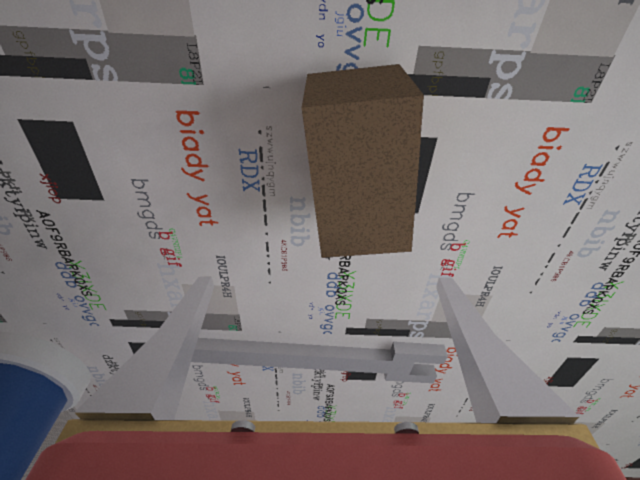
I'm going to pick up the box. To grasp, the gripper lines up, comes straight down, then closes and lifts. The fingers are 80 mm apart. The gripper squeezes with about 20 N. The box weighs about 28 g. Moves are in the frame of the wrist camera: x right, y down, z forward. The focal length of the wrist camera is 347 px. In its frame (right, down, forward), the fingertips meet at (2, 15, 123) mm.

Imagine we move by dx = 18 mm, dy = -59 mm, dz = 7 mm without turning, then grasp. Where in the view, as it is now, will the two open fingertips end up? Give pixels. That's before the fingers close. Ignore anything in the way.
(266, 122) and (479, 122)

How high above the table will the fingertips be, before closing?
29 mm

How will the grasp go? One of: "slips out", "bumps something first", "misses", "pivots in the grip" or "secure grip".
secure grip

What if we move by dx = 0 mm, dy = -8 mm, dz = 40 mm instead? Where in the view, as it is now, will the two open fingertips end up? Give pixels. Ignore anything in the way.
(238, 254) and (408, 254)

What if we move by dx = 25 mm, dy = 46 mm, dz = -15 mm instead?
(276, 432) and (533, 434)
